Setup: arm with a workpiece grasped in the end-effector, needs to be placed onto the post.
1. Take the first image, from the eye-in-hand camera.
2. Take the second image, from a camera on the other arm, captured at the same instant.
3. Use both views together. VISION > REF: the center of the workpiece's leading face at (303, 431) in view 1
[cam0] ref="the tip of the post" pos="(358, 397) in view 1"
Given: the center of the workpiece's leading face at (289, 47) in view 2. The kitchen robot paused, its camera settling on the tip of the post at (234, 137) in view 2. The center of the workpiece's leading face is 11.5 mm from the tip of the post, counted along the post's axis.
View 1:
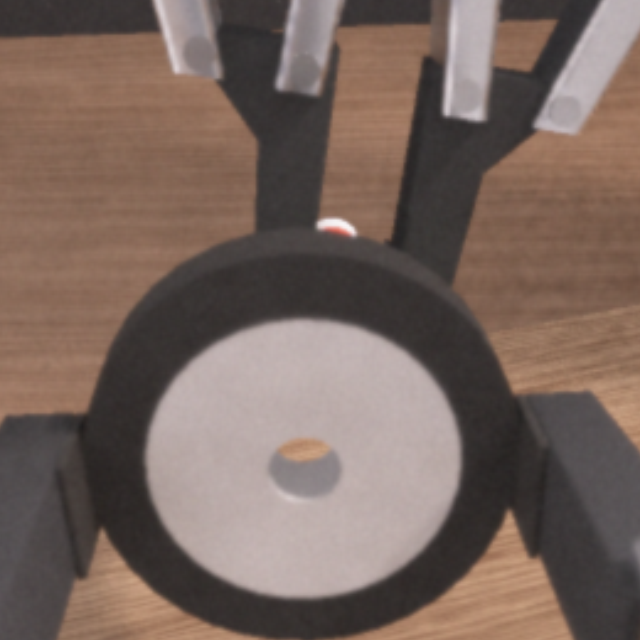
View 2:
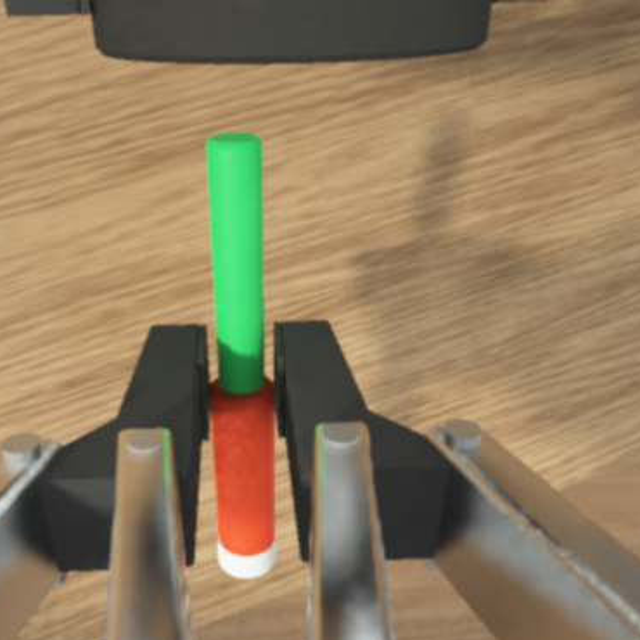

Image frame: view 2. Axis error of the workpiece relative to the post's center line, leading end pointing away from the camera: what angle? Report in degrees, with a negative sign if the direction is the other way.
-2
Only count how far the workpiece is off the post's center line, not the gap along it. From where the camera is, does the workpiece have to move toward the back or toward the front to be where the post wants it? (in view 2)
front
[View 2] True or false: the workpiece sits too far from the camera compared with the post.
True
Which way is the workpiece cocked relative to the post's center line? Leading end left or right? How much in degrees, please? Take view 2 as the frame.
0°
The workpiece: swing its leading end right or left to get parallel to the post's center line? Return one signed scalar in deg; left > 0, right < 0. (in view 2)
0
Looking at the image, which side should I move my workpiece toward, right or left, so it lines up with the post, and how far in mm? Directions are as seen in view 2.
Left, 7.9 mm
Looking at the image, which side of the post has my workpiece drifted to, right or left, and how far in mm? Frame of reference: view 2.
Right, 7.9 mm
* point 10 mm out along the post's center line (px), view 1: (364, 426)
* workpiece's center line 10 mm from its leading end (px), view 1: (304, 467)
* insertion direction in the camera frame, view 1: [-0.06, -0.50, 0.86]
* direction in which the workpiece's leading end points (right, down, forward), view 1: [-0.06, -0.54, 0.84]
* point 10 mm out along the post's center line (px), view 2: (231, 61)
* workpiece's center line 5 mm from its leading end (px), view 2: (289, 5)
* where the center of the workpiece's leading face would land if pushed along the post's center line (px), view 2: (288, 134)
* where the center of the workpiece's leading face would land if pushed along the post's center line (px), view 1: (301, 397)
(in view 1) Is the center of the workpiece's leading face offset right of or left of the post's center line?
left
